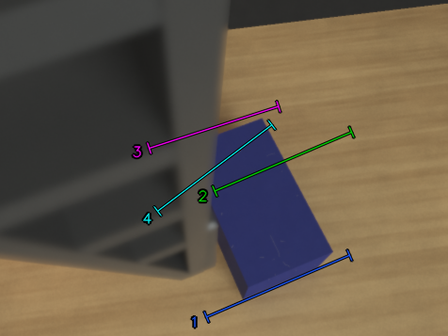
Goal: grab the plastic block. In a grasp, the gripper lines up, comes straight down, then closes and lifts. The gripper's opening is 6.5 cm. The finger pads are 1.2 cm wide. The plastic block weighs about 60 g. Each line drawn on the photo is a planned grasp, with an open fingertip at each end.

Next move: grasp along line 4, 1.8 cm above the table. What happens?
It's held firmly, and lifts cleanly.
